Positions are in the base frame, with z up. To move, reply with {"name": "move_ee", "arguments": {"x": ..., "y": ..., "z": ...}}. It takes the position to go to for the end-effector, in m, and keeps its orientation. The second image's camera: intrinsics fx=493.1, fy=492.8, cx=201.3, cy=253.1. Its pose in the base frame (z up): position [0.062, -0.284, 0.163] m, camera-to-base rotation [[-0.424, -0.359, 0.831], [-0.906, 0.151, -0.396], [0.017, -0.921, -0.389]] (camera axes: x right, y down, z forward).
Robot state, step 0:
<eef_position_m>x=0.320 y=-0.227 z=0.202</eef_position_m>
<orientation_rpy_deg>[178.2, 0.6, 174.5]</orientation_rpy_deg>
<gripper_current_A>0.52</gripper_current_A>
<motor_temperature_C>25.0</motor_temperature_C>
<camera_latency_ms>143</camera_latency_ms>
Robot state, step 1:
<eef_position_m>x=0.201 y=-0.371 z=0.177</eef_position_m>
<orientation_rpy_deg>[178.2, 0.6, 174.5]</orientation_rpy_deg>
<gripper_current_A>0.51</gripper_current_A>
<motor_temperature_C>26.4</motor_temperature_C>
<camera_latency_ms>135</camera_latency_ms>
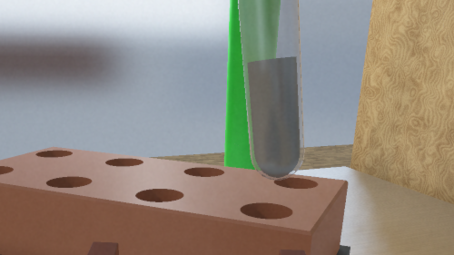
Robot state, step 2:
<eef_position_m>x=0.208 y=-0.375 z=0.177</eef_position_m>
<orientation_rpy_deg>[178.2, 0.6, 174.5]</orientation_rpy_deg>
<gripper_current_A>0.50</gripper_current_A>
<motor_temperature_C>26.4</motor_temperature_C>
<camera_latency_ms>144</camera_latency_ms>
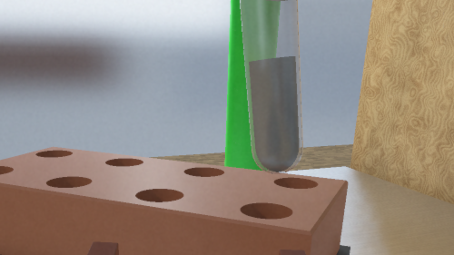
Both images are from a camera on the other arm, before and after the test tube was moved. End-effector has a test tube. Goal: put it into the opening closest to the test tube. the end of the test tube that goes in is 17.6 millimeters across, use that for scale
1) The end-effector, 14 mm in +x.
{"name": "move_ee", "arguments": {"x": 0.222, "y": -0.375, "z": 0.177}}
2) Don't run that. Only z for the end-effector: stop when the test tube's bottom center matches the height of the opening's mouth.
{"name": "move_ee", "arguments": {"x": 0.208, "y": -0.375, "z": 0.162}}
